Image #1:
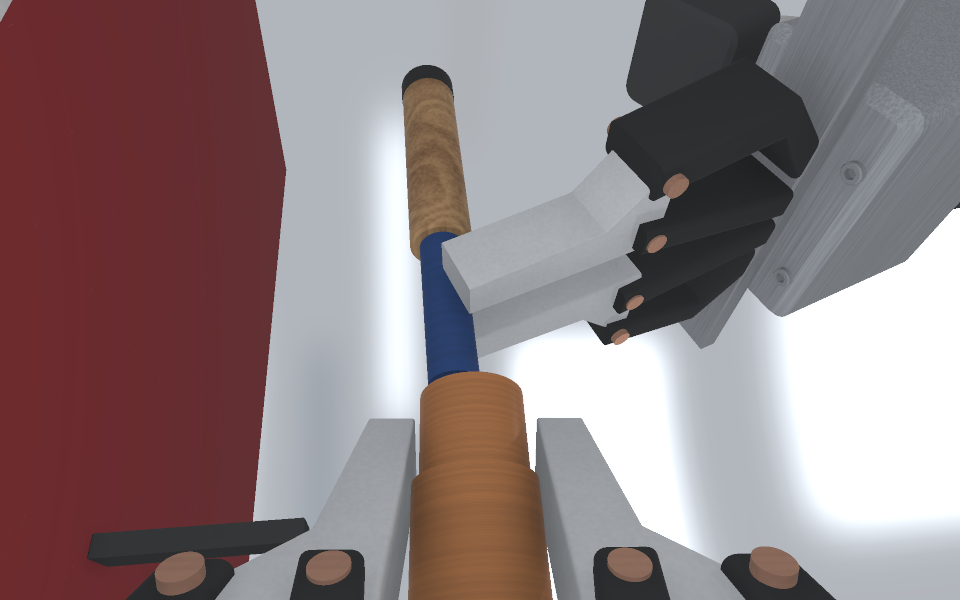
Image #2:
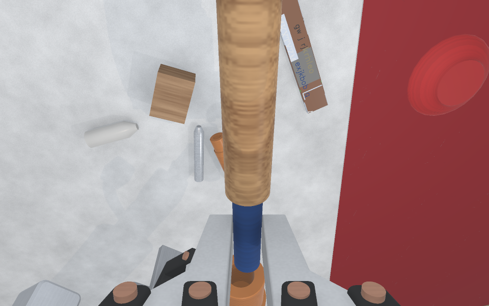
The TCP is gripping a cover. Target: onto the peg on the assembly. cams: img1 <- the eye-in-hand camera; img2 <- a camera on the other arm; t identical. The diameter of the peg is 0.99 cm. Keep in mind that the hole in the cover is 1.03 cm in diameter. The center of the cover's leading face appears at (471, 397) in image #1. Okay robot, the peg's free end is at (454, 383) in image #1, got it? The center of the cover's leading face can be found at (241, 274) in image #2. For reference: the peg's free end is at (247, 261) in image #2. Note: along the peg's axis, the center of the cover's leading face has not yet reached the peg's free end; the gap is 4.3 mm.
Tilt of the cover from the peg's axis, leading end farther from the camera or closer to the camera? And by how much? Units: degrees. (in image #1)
Farther, 1.0°
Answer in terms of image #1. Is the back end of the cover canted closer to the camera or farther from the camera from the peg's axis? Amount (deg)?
Closer, 1.0°
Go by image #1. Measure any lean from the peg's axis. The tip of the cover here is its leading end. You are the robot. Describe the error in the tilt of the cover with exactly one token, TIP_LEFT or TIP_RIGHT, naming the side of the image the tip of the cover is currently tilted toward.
TIP_RIGHT
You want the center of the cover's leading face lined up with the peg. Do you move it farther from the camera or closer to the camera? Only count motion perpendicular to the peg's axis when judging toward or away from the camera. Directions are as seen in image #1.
Farther
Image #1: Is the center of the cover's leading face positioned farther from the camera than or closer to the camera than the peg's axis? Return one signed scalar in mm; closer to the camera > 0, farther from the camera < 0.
2.2
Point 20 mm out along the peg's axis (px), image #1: (464, 489)
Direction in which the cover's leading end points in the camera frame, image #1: [-0.05, -0.79, 0.61]
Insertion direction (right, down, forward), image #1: [-0.11, -0.79, 0.60]
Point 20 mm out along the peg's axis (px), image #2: (246, 291)
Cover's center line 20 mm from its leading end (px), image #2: (240, 300)
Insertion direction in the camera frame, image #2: [0.00, -0.83, -0.56]
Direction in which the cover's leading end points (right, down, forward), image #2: [0.01, -0.79, -0.61]
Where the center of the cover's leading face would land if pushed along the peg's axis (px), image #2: (240, 267)
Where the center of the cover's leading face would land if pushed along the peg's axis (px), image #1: (469, 376)
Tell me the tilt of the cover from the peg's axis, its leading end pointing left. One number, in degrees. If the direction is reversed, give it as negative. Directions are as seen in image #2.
-0.8
